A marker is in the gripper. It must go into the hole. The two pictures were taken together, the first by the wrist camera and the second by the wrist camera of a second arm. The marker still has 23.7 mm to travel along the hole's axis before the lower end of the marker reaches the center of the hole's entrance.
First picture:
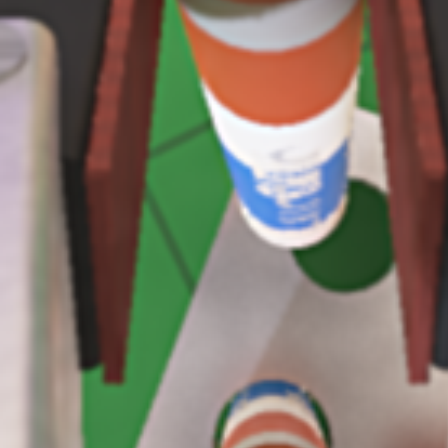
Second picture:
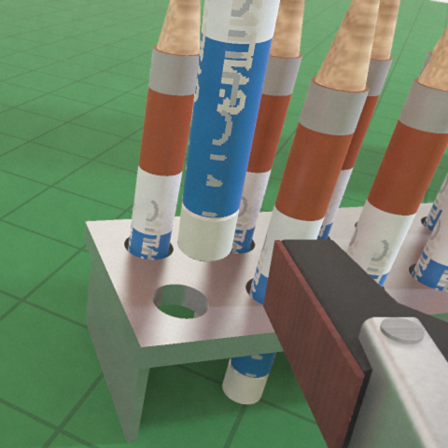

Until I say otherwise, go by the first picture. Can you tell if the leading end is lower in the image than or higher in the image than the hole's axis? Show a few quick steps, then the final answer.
Leading end at [293, 194], hole at [346, 234]
Gap along the axis ≈ 23.7 mm
Pushed straight in, it lands at [290, 202]
Its miss has a component of 31.7 px toward the top of the picture
Scale that way ≈ 7.18 px/mm
Offset = 31.7 / 7.18 = 4.4 mm
=> Higher
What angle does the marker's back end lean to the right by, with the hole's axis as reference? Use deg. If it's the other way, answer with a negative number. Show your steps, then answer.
Leading end at [293, 194]
50 mm back along its center line: [283, 104]
If it were straight, that would be at [302, 166]
The difference has a component of 18.6 px to the left
At about 10.71 px/mm, that's 18.6 / 10.71 = 1.7 mm
Its back end leans asin(1.7 / 50) = 2° that way, so its leading end points to the right
=> -2
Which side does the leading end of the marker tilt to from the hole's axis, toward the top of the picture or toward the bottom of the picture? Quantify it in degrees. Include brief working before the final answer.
Leading end at [293, 194]
50 mm back along its center line: [283, 104]
If it were straight, that would be at [302, 166]
The difference has a component of 62.3 px toward the top of the picture
At about 10.78 px/mm, that's 62.3 / 10.78 = 5.8 mm
Its back end leans asin(5.8 / 50) = 7° that way, so its leading end points toward the bottom of the picture
=> Down, 7 degrees
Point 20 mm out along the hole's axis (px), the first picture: [354, 230]
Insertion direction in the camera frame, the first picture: [0.00, 0.23, 0.97]
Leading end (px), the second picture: [203, 247]
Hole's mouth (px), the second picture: [180, 300]
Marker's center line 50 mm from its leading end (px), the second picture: [236, 37]
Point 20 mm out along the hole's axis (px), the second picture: [192, 241]
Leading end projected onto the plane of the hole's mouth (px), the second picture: [187, 321]
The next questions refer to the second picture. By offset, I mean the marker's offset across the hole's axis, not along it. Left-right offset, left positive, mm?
-3.1 mm
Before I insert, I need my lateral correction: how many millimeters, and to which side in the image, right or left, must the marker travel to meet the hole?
3.1 mm, left
